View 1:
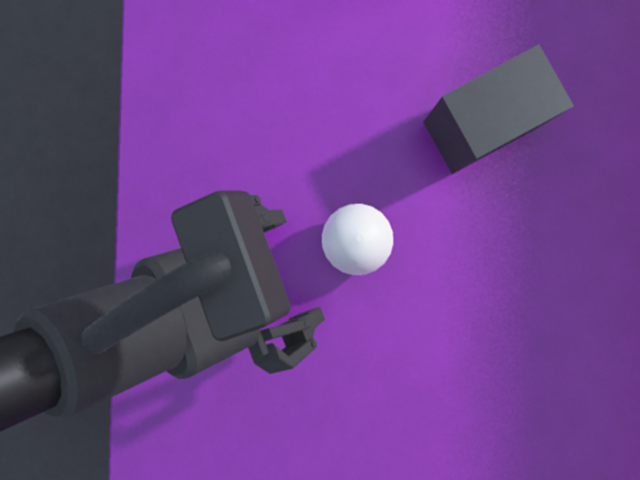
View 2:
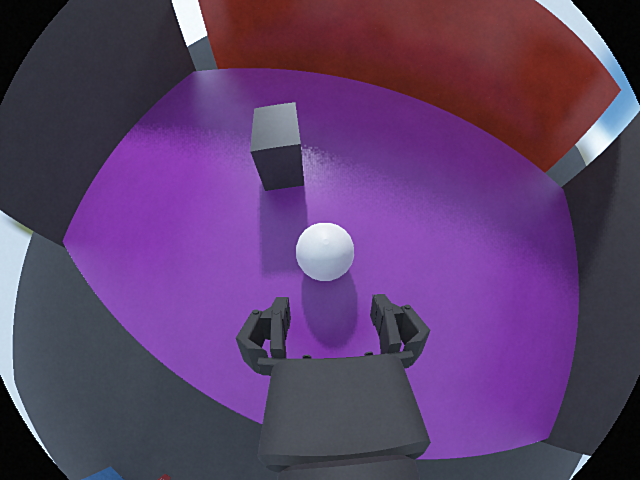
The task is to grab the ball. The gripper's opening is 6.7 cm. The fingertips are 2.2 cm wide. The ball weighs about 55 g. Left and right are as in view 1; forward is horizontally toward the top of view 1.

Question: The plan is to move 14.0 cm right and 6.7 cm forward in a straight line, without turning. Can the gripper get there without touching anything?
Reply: No
